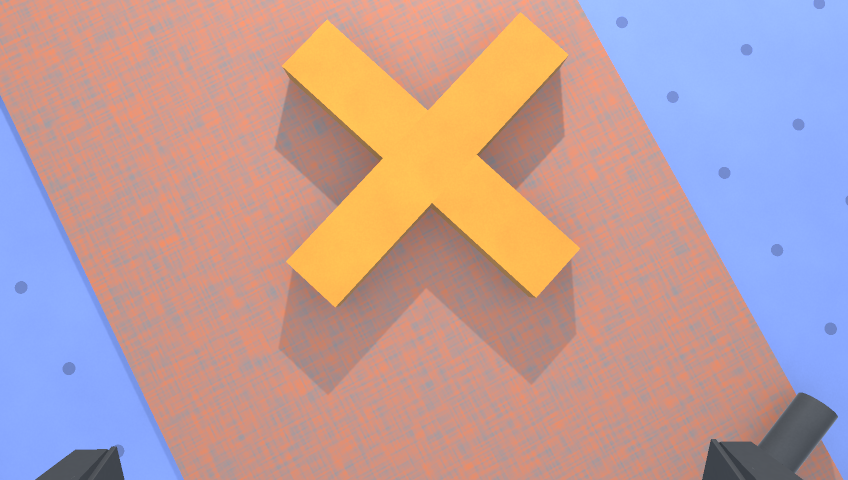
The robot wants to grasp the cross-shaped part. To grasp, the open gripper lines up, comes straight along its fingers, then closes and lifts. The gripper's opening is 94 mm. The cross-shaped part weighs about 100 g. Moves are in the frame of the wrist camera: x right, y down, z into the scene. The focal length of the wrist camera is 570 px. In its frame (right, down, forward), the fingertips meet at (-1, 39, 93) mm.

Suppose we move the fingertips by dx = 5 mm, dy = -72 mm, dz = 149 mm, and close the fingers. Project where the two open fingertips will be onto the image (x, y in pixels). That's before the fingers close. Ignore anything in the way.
(322, 163) and (543, 163)

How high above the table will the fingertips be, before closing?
15 mm

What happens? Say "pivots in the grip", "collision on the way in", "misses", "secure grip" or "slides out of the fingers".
slides out of the fingers

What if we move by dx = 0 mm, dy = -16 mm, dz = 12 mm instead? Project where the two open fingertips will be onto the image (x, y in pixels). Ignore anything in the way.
(159, 369) and (671, 364)

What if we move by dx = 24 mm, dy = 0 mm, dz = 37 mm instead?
(318, 413) and (729, 409)
